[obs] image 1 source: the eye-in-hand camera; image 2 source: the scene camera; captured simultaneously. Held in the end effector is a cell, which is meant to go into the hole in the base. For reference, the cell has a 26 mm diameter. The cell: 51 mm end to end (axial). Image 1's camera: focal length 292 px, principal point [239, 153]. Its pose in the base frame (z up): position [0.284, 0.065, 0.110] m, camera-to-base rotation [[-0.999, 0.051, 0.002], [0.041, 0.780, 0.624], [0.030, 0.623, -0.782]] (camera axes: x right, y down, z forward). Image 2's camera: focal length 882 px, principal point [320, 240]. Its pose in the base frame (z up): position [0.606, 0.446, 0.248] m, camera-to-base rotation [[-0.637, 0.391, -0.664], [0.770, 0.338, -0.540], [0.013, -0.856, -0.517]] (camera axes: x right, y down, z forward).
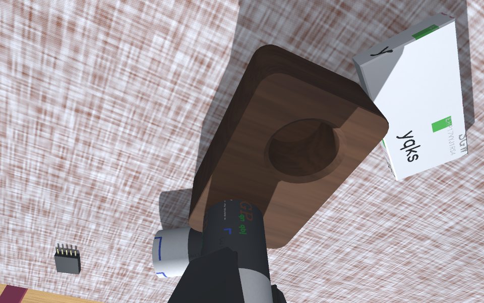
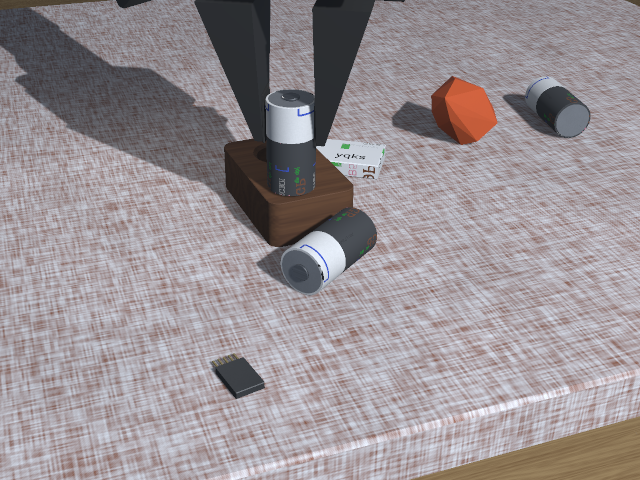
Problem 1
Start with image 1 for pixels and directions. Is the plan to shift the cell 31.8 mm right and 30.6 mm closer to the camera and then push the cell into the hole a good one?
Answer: Yes. It's already straight, so go ahead.
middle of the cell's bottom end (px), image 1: [233, 219]
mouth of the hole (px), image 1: [304, 153]
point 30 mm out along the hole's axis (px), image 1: [326, 218]
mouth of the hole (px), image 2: [279, 152]
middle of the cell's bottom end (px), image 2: [291, 185]
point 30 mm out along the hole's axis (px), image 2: [278, 103]
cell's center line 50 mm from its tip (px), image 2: [291, 98]
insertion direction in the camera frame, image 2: [-0.01, 0.86, 0.52]
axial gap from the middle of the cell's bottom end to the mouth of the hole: 1.1 mm
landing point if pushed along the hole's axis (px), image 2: [291, 186]
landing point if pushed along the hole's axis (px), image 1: [233, 217]
